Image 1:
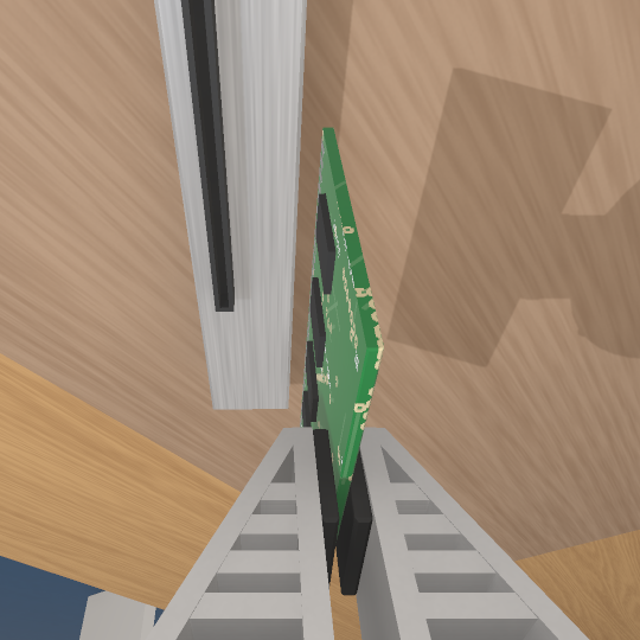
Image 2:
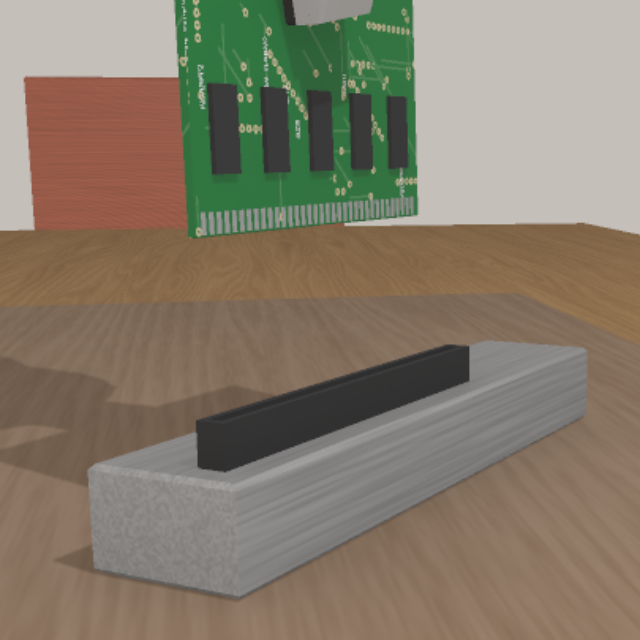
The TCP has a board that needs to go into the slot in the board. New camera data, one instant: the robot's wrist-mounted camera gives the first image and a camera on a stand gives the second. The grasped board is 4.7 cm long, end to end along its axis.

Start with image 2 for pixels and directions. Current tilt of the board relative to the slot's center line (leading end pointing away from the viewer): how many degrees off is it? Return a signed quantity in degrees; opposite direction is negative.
0

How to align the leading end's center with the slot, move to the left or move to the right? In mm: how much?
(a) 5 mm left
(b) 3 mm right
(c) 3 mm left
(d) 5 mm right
d

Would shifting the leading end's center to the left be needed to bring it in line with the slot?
No

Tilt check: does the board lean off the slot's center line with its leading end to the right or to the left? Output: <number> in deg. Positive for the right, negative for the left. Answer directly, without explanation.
1

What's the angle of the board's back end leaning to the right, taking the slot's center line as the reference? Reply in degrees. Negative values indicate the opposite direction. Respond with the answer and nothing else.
-1

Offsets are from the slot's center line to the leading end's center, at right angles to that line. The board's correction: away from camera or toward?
Toward the camera.
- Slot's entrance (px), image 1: [210, 160]
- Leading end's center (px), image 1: [311, 320]
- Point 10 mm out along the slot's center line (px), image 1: [207, 185]
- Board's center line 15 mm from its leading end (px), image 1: [317, 373]
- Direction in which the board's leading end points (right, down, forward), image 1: [-0.02, -0.80, 0.60]
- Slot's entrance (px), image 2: [354, 377]
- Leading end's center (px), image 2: [319, 225]
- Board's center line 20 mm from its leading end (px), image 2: [315, 115]
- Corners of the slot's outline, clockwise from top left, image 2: [211, 418], [447, 346], [458, 346], [225, 420]
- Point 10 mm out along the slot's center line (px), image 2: [353, 318]
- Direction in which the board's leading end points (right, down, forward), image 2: [0.01, 0.98, 0.18]
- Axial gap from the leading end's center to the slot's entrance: 24 mm
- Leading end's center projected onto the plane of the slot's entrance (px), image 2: [322, 350]
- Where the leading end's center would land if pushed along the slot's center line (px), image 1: [305, 252]

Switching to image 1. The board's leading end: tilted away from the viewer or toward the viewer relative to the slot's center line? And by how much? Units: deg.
0°
